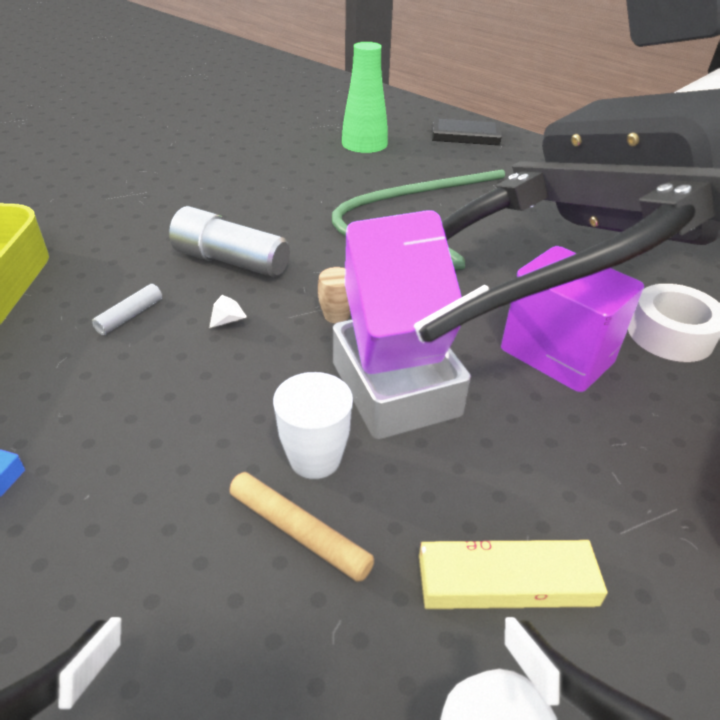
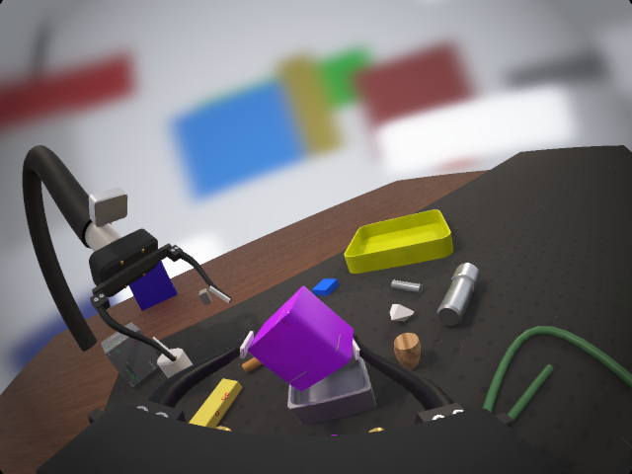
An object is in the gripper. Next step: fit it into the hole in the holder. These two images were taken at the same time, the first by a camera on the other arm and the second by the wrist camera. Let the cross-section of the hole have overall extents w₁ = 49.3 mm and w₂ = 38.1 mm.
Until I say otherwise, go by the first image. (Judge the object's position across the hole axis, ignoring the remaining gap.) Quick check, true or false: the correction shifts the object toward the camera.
True
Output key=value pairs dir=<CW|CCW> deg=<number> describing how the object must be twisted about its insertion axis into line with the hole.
dir=CCW deg=9
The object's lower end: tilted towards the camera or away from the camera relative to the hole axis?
Away
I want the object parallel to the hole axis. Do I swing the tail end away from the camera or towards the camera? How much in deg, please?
Away, 30 degrees
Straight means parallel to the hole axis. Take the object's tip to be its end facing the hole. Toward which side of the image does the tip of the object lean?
Left
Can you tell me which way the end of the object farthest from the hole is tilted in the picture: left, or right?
Right
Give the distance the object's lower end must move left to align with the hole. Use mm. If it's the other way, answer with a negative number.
-3.4
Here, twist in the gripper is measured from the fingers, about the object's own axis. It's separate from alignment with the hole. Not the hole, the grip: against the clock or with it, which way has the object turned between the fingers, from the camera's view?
with
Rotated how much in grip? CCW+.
-20°
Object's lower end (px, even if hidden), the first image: (394, 318)
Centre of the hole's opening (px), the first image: (399, 349)
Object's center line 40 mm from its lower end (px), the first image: (403, 278)
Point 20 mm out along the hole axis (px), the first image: (402, 314)
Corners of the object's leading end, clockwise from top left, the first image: (344, 277), (421, 264), (445, 360), (364, 374)
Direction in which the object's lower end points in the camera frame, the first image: [-0.04, 0.32, 0.95]
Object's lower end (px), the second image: (327, 360)
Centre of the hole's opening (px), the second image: (326, 376)
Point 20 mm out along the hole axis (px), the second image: (316, 358)
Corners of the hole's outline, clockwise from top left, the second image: (294, 366), (355, 350), (364, 386), (292, 404)
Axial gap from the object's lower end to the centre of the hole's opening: 14.3 mm
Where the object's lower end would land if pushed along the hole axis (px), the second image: (333, 373)
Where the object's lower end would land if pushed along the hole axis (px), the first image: (392, 342)
